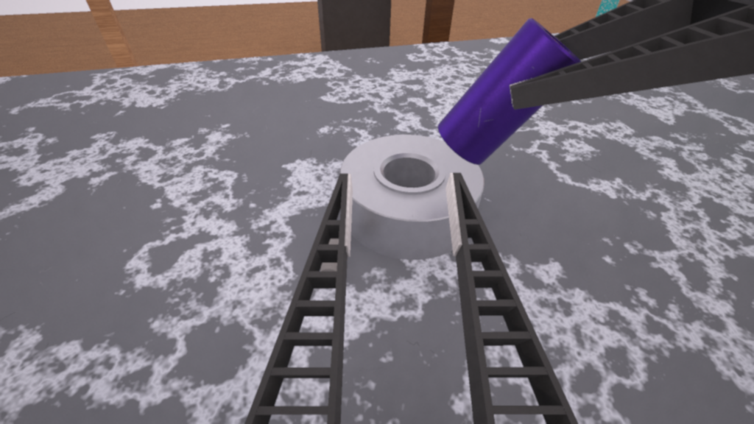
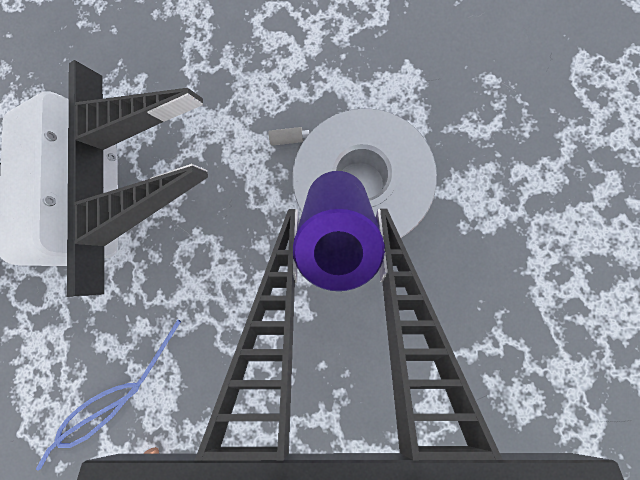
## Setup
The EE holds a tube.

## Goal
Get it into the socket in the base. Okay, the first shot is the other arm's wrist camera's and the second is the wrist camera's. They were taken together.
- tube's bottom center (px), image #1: [461, 142]
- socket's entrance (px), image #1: [409, 169]
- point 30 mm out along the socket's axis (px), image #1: [414, 123]
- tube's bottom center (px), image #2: [336, 200]
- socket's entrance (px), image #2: [361, 172]
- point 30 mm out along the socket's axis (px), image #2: [366, 151]
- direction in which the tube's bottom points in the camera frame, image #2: [0.05, -0.41, 0.91]
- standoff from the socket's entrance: 29 mm
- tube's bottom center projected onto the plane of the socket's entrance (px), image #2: [337, 213]
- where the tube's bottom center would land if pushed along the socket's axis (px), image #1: [451, 188]

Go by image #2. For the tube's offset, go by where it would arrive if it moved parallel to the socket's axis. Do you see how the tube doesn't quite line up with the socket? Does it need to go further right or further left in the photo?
It needs to go further right.

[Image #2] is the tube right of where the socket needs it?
no

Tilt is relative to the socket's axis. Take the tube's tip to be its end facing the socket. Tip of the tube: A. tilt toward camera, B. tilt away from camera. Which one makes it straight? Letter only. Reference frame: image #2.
A

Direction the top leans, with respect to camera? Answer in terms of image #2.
Toward the camera.

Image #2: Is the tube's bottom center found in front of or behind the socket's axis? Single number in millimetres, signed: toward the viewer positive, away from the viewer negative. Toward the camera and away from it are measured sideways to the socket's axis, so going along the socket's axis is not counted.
25

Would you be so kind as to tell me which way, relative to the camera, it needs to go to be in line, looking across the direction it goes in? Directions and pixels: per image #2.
Away from the camera
